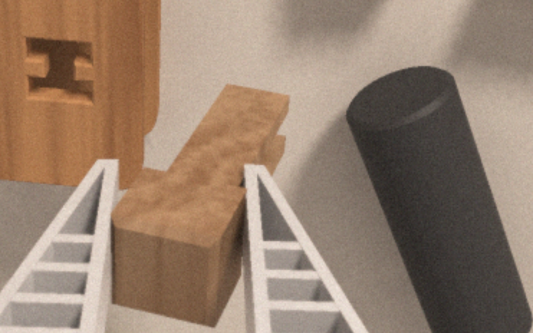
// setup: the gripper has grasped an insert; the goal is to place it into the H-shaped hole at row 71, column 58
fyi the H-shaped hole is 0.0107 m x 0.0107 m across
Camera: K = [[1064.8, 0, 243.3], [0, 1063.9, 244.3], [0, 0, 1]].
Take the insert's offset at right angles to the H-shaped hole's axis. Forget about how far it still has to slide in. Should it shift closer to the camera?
No
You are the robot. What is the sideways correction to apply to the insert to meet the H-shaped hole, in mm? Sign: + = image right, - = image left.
-32.2 mm
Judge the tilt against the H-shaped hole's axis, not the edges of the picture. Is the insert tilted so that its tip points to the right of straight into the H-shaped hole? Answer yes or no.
yes
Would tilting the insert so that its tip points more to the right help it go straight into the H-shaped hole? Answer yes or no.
no
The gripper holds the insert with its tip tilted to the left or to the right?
The tip is tilted to the right.
